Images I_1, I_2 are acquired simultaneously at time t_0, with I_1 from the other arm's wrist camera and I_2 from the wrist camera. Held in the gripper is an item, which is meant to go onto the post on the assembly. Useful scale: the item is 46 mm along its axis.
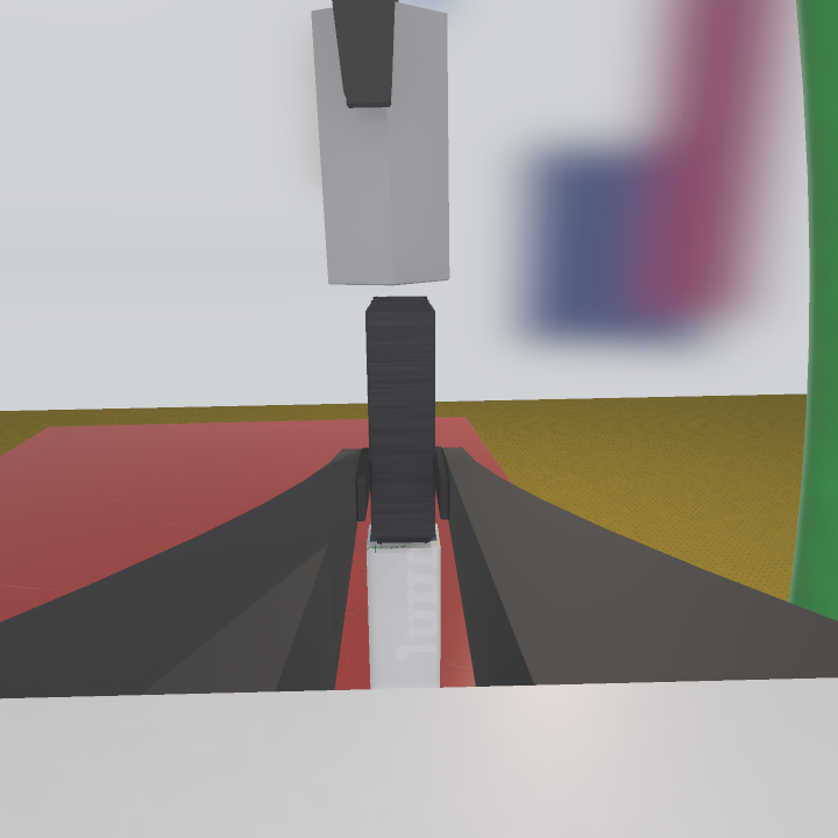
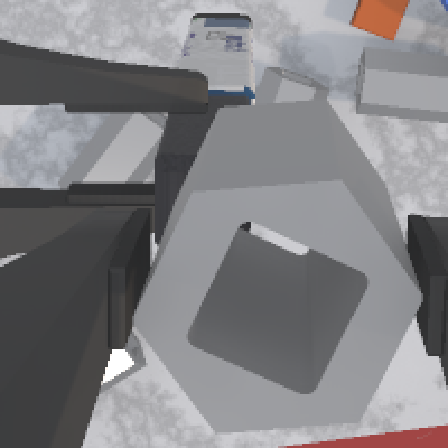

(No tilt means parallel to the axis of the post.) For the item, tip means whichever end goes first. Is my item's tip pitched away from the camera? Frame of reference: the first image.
Yes.

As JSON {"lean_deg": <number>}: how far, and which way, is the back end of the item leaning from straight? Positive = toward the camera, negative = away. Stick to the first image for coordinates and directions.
{"lean_deg": 2.1}

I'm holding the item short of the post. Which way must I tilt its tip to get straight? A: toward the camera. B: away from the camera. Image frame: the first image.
A

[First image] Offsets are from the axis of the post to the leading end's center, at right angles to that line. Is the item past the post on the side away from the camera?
Yes

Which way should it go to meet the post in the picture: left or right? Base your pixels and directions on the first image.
Right

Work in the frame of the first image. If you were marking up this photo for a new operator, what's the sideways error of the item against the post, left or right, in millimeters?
Left, 2.6 mm
